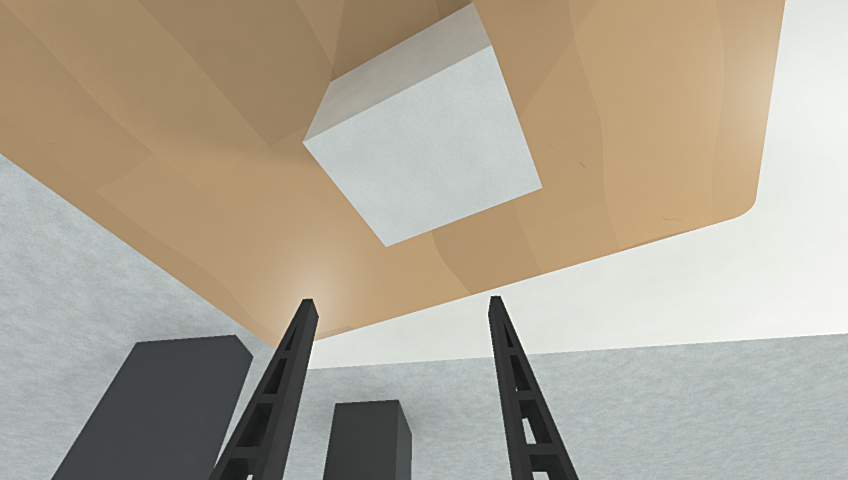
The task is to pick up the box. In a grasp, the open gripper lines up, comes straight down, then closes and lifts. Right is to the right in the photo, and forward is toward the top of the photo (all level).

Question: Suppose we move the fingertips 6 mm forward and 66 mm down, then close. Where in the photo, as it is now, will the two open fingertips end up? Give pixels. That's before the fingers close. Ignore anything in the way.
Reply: (339, 191) and (472, 188)

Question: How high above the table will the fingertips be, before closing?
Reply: 40 mm

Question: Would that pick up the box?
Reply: No

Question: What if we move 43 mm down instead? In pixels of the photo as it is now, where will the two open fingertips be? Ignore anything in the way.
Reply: (335, 231) and (476, 228)

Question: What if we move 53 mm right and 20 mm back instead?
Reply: (455, 336) and (614, 334)

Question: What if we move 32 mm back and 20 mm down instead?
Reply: (337, 315) and (475, 313)

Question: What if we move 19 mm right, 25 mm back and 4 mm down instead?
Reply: (373, 334) and (525, 332)

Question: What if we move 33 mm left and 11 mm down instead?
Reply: (238, 286) and (402, 283)

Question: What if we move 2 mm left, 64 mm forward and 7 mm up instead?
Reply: (250, 174) and (514, 169)

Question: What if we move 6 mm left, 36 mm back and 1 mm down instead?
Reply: (317, 354) and (464, 352)

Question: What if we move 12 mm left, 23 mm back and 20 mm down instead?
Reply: (307, 303) and (451, 300)
